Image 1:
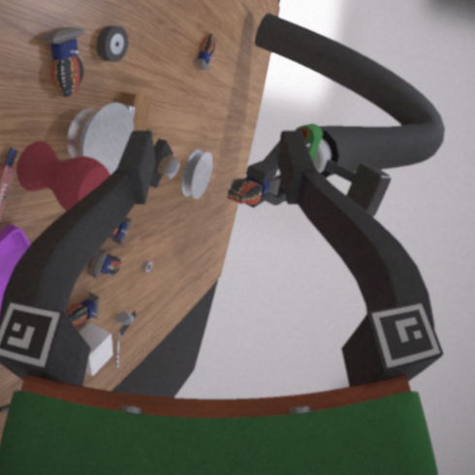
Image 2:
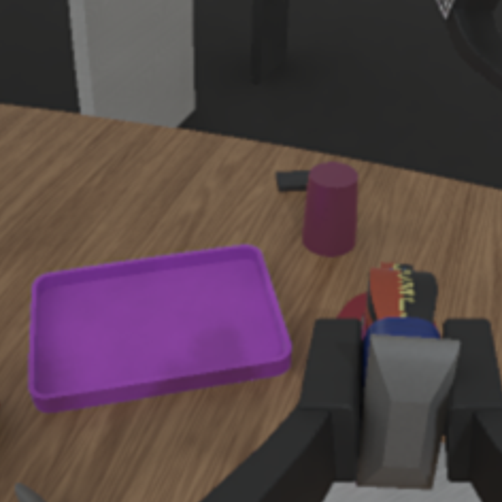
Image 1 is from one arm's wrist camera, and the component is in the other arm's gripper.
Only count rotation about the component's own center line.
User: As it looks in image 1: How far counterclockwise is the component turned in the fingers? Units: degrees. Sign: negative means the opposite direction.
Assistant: +7
